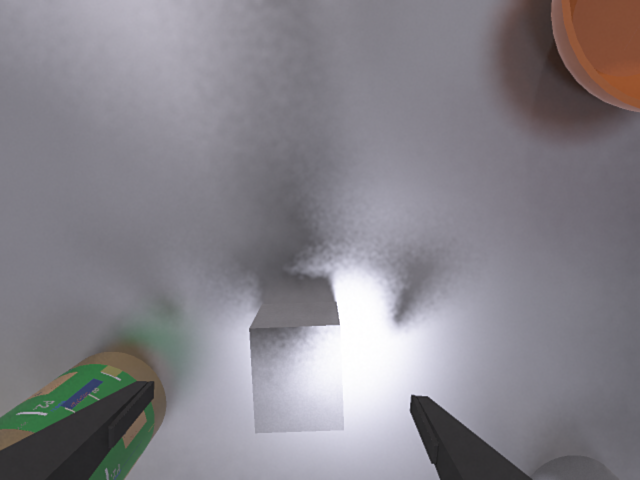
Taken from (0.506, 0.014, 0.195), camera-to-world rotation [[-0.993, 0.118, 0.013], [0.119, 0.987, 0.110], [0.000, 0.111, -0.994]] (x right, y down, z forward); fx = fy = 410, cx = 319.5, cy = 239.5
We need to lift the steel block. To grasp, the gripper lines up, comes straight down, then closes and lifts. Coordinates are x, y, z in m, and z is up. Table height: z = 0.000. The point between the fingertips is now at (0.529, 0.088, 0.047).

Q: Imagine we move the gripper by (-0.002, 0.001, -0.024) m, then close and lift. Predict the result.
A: It's held firmly, and lifts cleanly.

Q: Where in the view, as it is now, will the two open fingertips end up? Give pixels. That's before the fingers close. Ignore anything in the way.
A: (181, 364) and (402, 375)

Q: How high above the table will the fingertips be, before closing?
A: 0.023 m

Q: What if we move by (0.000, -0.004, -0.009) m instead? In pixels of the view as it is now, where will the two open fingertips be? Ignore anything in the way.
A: (162, 370) and (404, 383)

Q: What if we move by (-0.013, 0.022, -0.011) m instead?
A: (205, 423) and (441, 436)

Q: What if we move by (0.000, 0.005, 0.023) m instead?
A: (129, 435) and (426, 450)

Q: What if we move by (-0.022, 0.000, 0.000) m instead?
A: (210, 382) and (466, 396)

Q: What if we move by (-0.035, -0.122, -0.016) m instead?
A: (209, 57) and (461, 71)

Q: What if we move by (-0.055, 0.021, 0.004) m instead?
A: (303, 431) and (562, 444)

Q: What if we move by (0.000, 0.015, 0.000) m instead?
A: (161, 426) and (413, 439)
